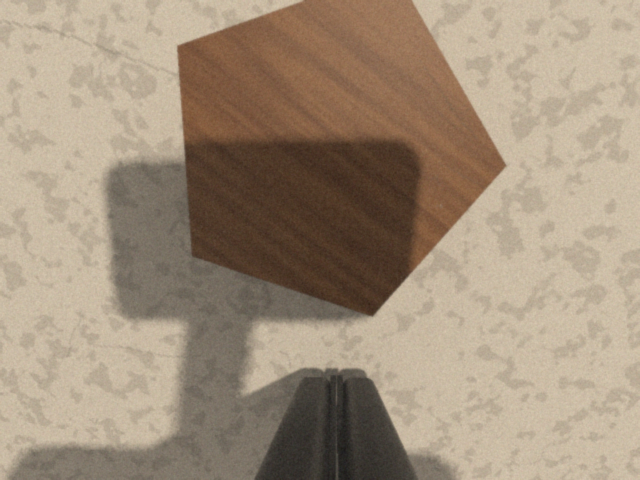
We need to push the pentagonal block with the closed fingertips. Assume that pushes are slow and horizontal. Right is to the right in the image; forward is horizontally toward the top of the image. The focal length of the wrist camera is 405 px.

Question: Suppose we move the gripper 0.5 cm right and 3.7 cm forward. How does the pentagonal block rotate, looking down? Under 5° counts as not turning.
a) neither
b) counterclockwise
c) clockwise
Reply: b

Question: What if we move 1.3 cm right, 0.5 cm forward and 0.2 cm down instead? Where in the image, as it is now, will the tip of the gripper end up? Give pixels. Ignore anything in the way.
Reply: (394, 371)

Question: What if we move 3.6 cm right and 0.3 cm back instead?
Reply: (495, 411)

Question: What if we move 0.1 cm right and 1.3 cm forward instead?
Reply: (342, 346)
